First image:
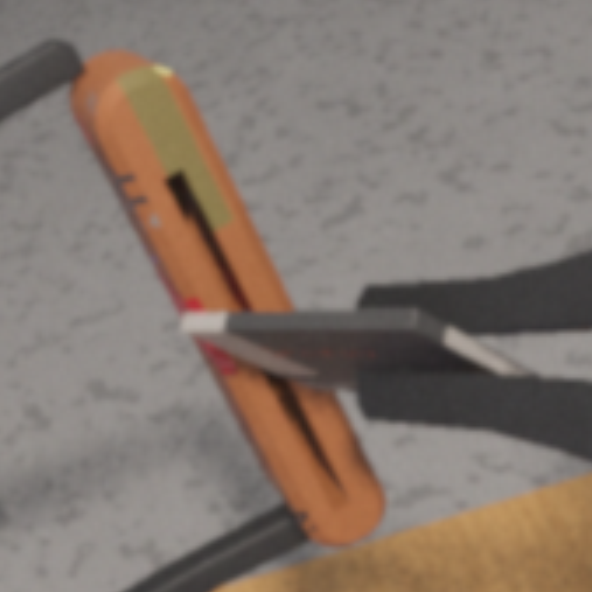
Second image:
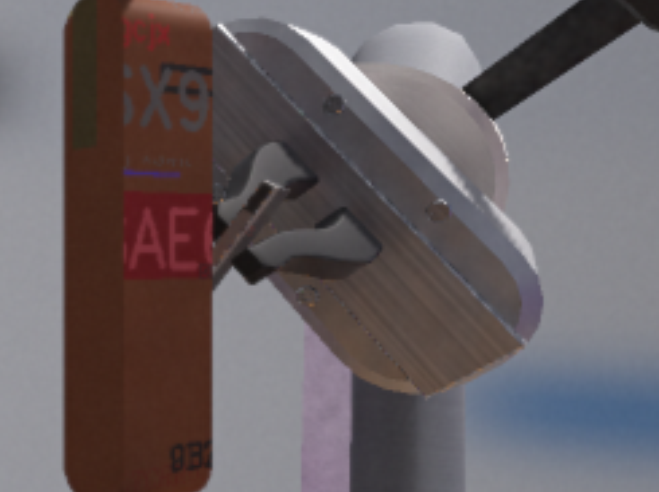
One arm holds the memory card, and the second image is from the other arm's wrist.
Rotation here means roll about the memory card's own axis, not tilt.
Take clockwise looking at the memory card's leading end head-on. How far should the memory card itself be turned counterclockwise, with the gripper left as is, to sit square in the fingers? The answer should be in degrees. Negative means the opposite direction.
-17
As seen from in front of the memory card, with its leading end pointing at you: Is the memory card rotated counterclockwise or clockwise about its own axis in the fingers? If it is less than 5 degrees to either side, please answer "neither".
counterclockwise
